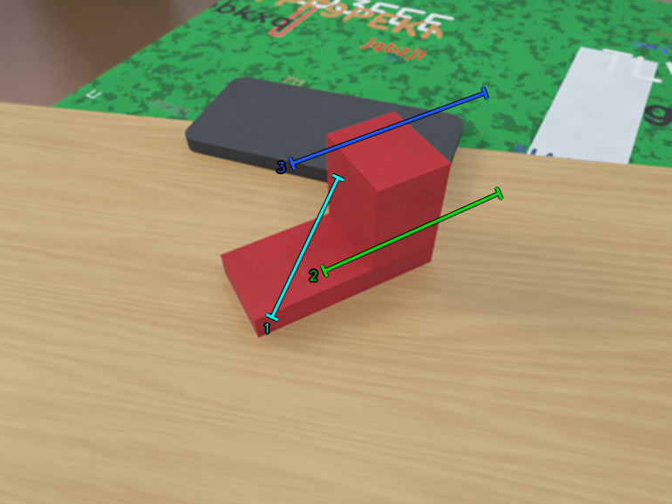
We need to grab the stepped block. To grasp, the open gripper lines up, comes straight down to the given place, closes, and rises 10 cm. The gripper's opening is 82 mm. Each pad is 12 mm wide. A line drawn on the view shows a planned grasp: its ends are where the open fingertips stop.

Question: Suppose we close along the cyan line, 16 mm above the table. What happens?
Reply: It slips out as the fingers close.
